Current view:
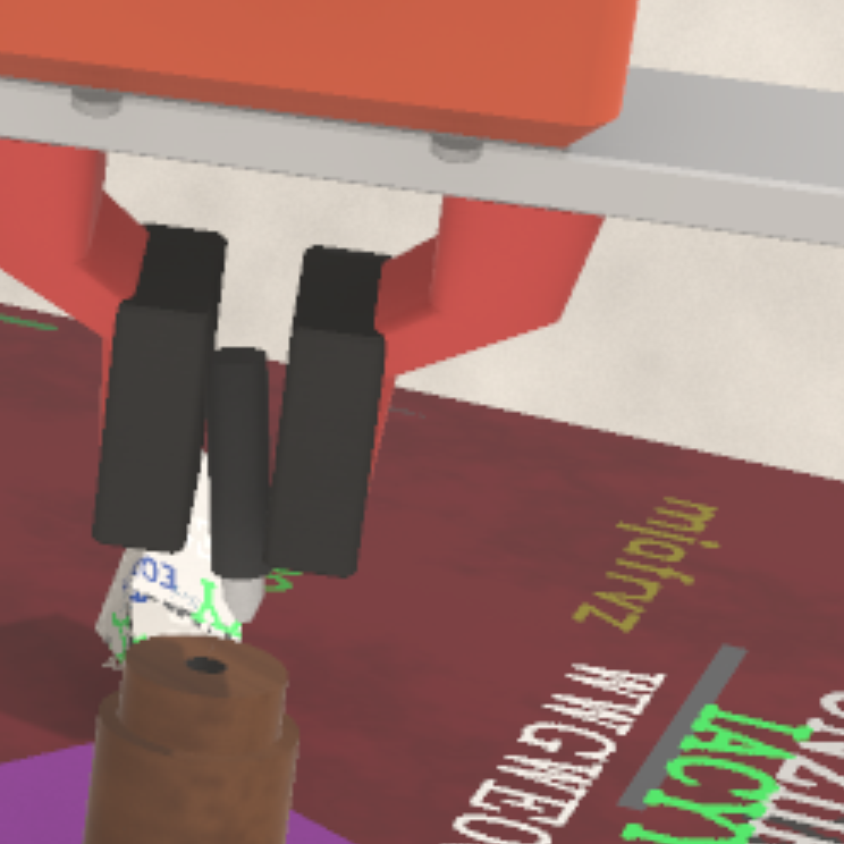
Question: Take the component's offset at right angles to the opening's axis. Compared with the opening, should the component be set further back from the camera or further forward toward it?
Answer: Further back
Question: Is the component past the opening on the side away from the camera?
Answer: No
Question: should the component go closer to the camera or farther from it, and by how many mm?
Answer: farther from the camera, 5.3 mm
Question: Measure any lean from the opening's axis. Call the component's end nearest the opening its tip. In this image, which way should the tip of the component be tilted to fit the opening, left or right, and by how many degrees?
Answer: Left, 8 degrees
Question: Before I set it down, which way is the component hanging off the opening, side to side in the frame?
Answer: Right
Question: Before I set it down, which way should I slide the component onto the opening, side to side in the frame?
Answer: Left
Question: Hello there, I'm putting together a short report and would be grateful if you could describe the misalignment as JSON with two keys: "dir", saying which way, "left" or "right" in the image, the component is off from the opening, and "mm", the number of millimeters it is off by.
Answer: {"dir": "right", "mm": 3.1}
